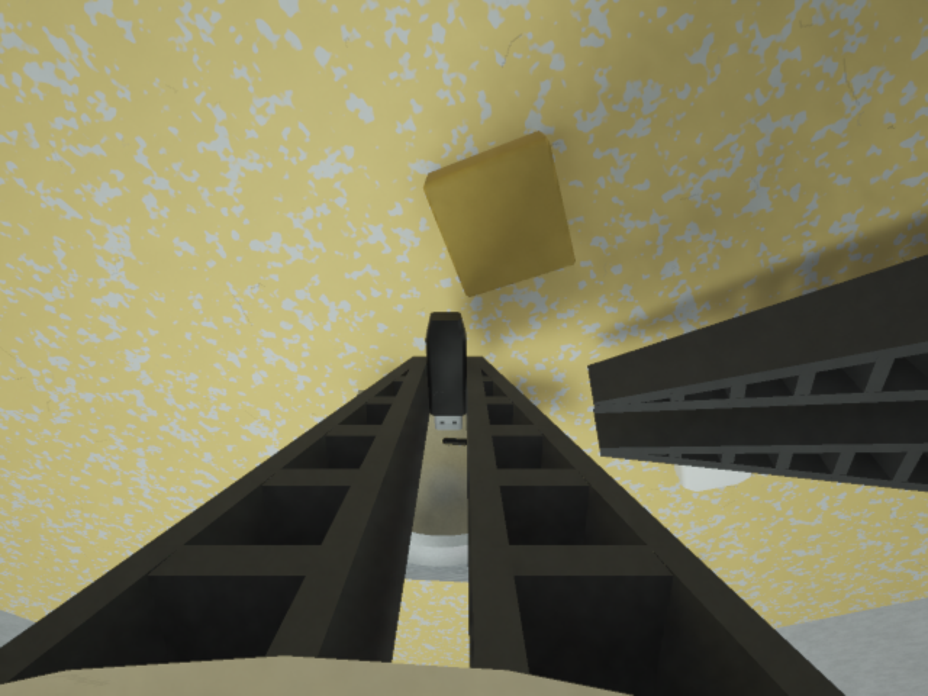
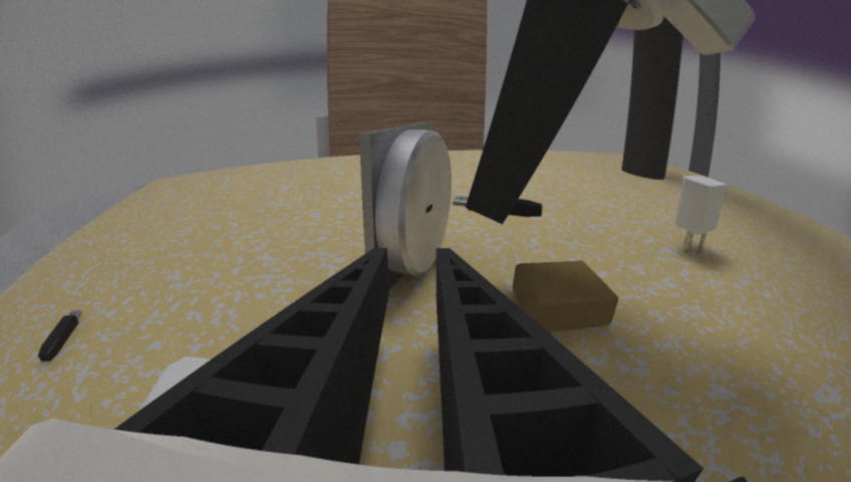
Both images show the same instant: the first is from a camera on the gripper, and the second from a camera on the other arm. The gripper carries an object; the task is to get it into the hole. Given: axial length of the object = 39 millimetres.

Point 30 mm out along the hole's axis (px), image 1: (462, 368)
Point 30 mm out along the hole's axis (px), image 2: (495, 216)
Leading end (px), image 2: (454, 200)
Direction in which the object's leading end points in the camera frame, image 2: [-0.96, -0.12, 0.24]
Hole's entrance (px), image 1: (455, 441)
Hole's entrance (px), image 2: (429, 208)
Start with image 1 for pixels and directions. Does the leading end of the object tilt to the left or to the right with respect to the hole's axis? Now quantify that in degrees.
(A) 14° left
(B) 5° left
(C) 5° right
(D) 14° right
C
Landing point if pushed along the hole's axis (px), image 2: (431, 197)
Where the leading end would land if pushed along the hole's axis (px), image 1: (446, 451)
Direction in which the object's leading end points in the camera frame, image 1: [0.00, 0.82, 0.58]
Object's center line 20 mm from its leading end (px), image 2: (499, 205)
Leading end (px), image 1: (448, 427)
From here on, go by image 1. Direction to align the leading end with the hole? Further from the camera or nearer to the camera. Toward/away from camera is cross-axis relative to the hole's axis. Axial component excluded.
Further
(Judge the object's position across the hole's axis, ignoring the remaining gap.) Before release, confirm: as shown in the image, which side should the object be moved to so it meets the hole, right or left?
Right
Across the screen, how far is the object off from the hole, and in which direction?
2.5 mm to the left
